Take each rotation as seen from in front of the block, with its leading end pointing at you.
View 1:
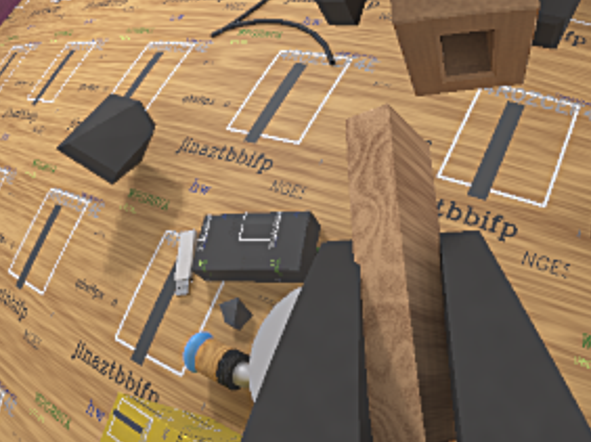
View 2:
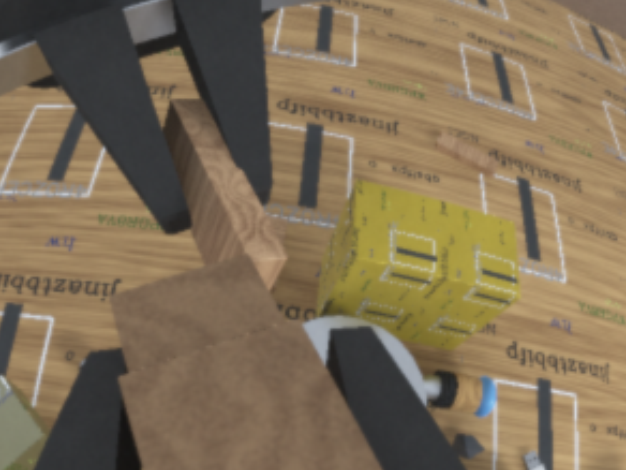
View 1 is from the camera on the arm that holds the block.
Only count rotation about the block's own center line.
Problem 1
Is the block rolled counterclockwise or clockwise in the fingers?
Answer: clockwise

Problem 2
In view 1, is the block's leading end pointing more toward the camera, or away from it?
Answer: away
